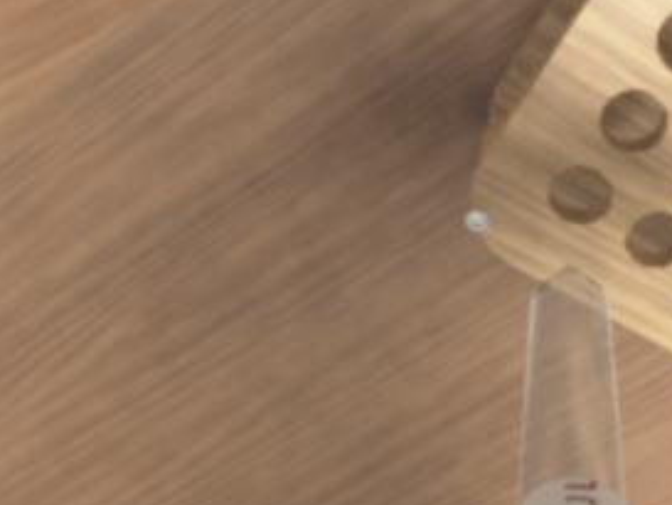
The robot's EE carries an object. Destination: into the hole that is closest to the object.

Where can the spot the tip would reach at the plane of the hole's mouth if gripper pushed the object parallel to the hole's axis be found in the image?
(568,172)
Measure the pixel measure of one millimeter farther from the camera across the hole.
4.5
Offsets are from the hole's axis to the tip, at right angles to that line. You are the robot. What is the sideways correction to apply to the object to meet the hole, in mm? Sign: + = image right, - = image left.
+2.3 mm
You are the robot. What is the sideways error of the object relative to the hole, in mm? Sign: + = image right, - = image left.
-2.3 mm
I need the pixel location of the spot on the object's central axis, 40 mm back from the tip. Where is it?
(571,440)
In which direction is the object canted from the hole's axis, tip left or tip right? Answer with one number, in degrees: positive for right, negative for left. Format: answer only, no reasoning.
0
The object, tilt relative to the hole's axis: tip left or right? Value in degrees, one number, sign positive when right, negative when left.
0
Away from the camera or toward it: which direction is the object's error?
Toward the camera.
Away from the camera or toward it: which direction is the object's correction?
Away from the camera.
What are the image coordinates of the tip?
(569,273)
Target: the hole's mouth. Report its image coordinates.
(580,196)
